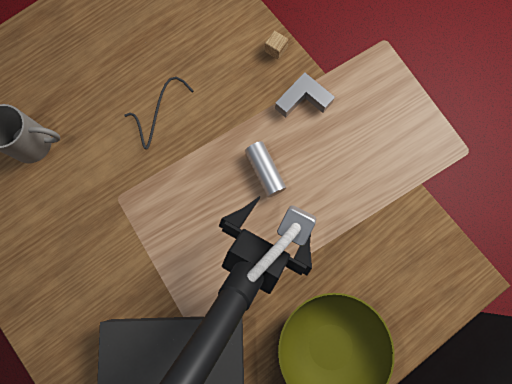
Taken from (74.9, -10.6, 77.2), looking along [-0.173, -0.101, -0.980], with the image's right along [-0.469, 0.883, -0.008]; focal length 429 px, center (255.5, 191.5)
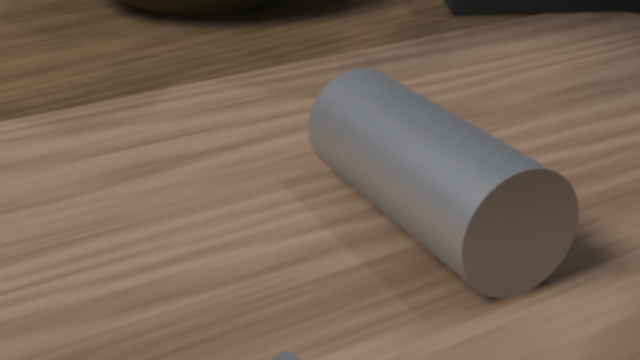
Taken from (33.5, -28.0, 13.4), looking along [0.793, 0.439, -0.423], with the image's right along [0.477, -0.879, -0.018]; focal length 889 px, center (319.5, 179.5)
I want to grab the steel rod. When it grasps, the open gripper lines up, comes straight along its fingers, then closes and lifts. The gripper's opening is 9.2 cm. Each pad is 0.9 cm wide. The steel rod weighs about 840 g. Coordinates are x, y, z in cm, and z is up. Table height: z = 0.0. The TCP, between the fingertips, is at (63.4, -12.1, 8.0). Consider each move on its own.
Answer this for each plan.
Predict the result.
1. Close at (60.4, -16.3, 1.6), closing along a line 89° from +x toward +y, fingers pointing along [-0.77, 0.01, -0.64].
It slips out as the fingers close.
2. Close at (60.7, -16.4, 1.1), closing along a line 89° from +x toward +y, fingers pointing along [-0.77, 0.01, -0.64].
It slips out as the fingers close.
